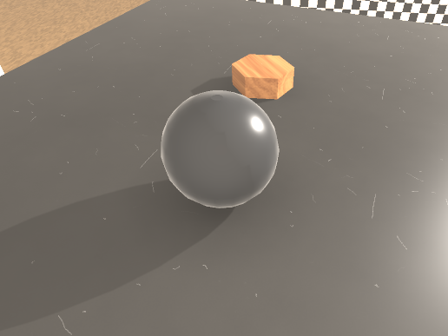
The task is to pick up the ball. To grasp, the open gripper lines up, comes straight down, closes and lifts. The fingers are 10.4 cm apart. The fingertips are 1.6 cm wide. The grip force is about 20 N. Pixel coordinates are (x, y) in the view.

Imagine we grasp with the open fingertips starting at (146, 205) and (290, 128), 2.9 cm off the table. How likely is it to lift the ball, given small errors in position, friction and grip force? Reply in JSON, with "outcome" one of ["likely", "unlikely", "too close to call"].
{"outcome": "likely"}
